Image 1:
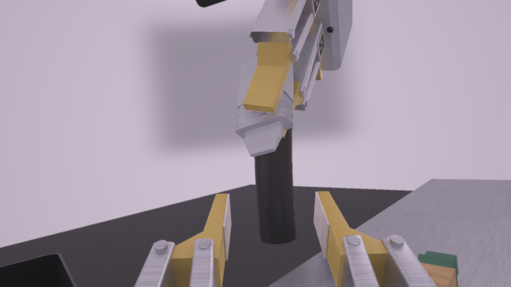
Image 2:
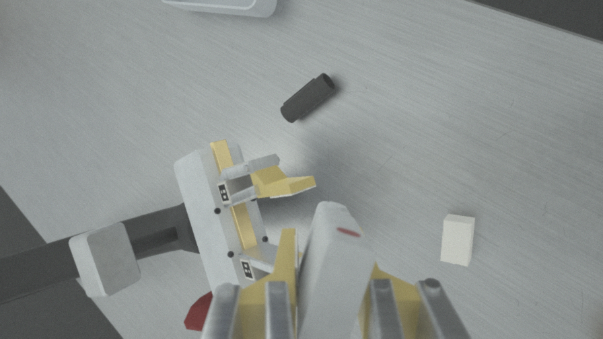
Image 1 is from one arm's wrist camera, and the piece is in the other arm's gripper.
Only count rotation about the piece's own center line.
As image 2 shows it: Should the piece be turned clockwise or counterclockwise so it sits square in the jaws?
Counterclockwise
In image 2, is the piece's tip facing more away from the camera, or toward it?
Away
